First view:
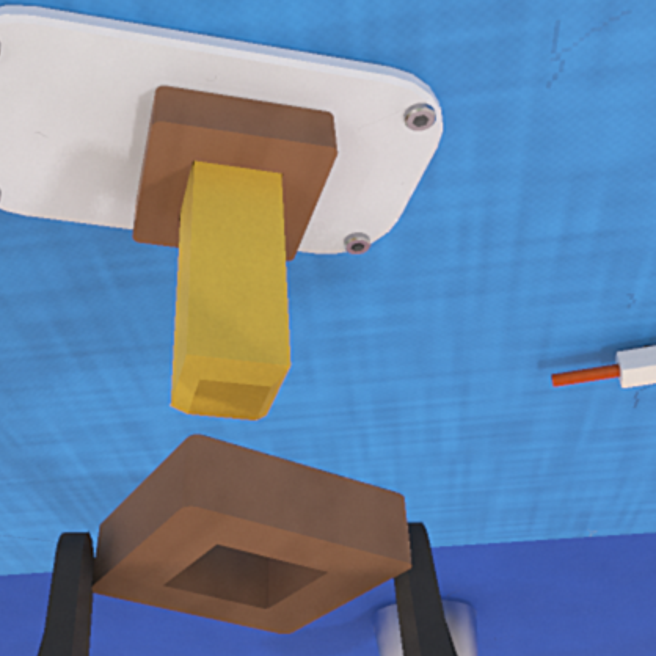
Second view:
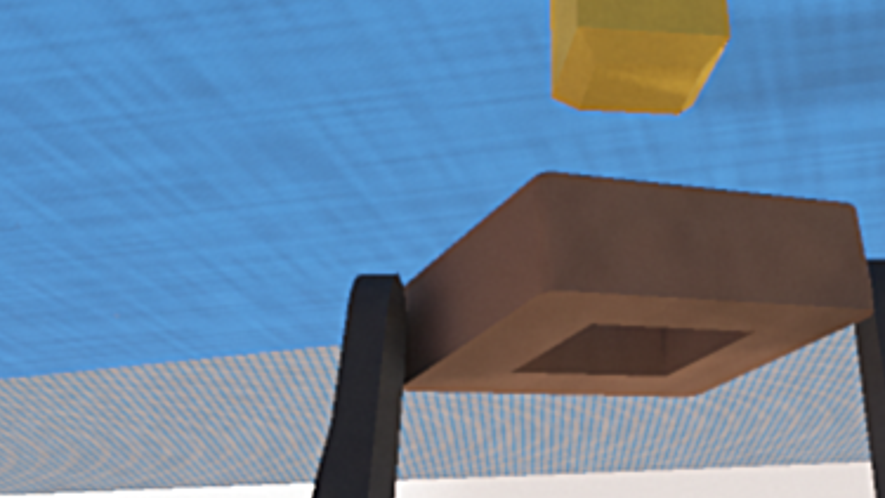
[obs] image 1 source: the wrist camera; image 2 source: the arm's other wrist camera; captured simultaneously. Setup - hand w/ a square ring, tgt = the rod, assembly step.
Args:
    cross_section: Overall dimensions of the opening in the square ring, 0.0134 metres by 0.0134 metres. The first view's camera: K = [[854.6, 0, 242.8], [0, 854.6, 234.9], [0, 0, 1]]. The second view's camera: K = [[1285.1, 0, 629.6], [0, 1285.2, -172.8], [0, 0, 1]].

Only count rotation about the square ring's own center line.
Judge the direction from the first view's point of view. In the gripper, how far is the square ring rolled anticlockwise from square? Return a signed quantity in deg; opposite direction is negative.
-29

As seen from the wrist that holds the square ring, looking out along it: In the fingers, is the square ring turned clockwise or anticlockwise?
clockwise

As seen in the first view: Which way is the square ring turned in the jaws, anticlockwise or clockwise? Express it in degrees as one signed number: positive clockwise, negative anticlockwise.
29

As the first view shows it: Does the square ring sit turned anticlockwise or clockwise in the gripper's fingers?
clockwise
